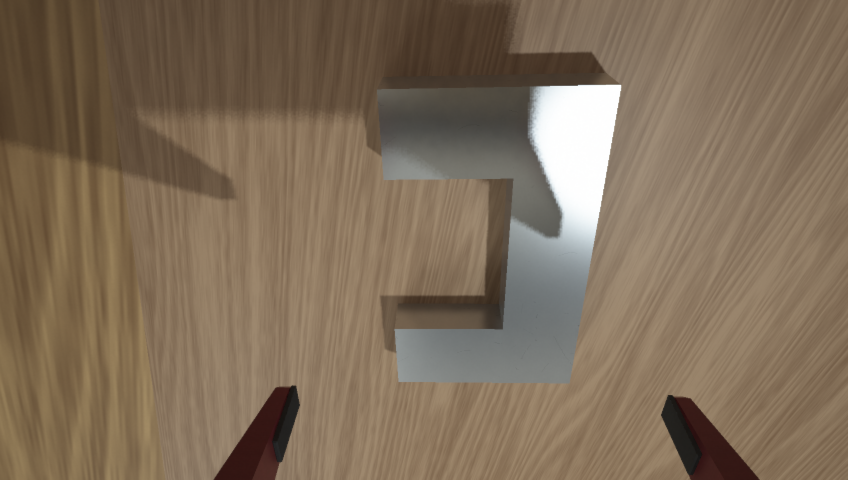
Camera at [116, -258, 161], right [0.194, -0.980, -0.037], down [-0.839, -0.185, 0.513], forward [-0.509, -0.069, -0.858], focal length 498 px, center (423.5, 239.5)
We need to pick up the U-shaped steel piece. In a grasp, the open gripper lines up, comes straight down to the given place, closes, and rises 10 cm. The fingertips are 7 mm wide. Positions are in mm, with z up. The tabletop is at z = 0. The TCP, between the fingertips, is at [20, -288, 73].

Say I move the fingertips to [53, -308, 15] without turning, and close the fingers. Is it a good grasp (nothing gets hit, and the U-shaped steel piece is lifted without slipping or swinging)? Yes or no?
No

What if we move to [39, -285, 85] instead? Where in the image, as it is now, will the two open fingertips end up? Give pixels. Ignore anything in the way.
[279, 378] and [712, 389]

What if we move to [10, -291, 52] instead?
[323, 366] and [632, 374]

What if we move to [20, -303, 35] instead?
[373, 311] and [662, 317]

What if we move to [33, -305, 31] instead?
[386, 274] and [682, 280]
